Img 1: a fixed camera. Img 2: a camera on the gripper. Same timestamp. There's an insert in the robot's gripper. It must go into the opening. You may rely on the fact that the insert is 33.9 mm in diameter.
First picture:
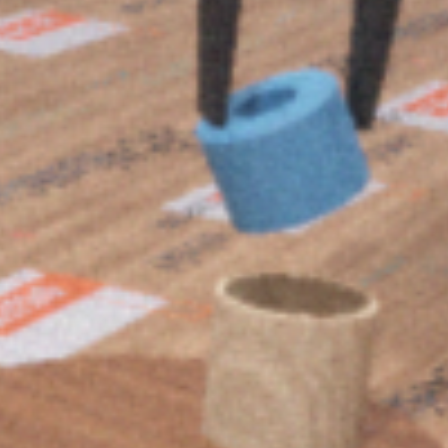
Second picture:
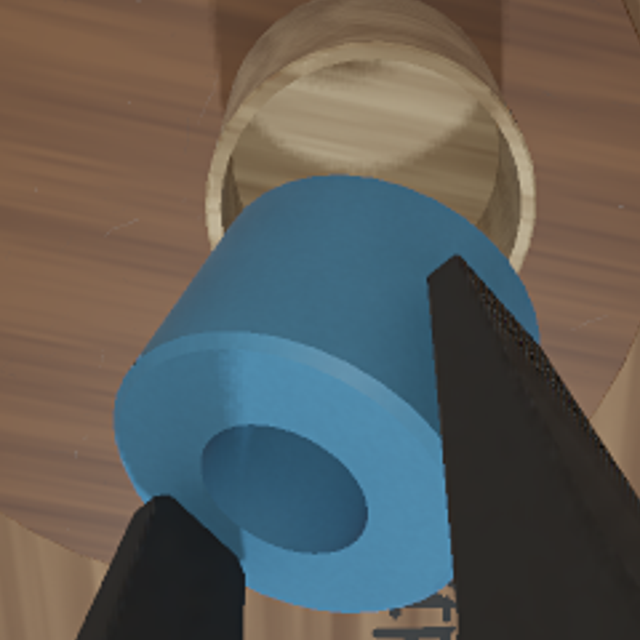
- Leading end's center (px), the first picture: [300, 197]
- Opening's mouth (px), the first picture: [297, 295]
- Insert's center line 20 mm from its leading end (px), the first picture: [270, 119]
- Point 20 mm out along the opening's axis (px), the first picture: [306, 211]
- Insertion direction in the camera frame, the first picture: [-0.09, 0.94, 0.33]
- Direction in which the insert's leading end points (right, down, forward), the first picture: [0.35, 0.84, 0.41]
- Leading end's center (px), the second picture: [372, 322]
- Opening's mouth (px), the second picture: [370, 212]
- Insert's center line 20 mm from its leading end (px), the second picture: [300, 459]
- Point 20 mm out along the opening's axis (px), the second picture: [376, 275]
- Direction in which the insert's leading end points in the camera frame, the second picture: [0.35, -0.68, 0.65]
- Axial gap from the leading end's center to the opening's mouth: 23.7 mm
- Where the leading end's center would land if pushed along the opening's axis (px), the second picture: [366, 242]
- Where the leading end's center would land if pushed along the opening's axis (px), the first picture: [289, 298]
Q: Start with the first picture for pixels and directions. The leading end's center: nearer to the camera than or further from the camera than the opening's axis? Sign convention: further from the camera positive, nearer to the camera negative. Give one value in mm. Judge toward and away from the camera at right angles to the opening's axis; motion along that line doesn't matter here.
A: -3.1
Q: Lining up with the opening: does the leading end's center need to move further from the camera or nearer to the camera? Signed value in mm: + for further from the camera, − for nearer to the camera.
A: +3.1
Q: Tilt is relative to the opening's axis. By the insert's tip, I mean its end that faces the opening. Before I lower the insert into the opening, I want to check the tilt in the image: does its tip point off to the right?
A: Yes
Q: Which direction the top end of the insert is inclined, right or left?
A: It is inclined to the left.
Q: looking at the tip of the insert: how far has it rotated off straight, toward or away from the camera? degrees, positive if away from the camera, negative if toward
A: +9°
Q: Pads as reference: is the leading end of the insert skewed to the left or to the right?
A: Right
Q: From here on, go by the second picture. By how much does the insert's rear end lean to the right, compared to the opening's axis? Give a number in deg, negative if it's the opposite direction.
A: -22
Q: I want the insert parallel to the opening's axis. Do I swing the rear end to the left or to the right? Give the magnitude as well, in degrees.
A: Right, 22°
